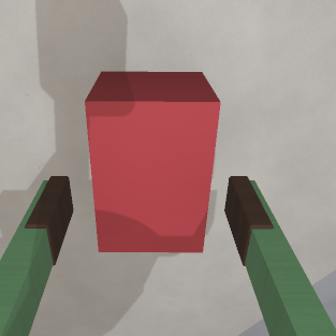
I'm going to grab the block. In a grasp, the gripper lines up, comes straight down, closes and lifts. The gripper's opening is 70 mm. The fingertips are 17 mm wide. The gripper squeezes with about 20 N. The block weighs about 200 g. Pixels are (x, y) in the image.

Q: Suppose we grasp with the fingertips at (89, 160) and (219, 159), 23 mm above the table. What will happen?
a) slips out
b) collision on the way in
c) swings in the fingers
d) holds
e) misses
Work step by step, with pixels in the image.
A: Way in: clear.
The fingers overlap it by 26 mm from their tips.
Width at the pads: 54 mm
Once gripped, the pads press on it head-on.
Weight: about 200 g
Center of mass: (151, 160), 1 mm horizontally from the middle of where it's gripped
The pads can hold that.
Answer: d
